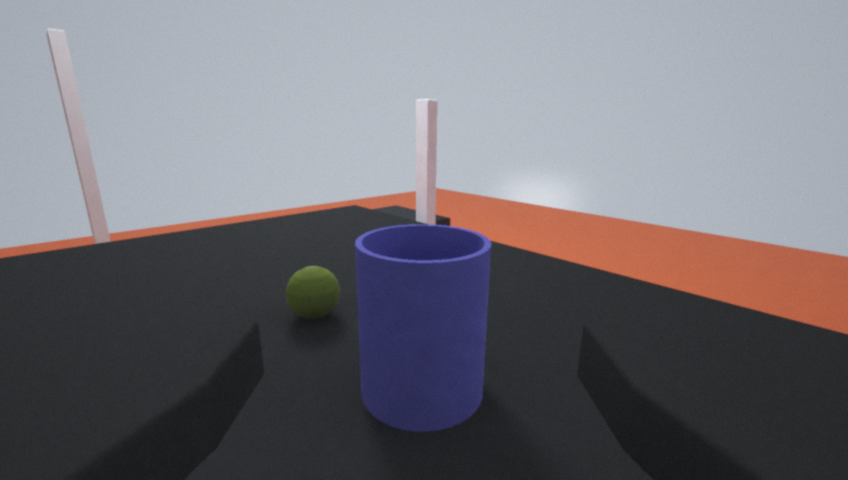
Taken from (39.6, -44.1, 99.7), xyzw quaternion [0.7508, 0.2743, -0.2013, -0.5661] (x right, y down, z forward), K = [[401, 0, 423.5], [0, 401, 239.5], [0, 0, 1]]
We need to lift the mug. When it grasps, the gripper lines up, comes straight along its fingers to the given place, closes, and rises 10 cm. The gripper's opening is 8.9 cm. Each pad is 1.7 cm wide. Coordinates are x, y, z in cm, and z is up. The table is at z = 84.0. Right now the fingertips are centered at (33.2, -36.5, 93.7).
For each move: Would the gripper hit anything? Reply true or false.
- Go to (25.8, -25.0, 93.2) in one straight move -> true
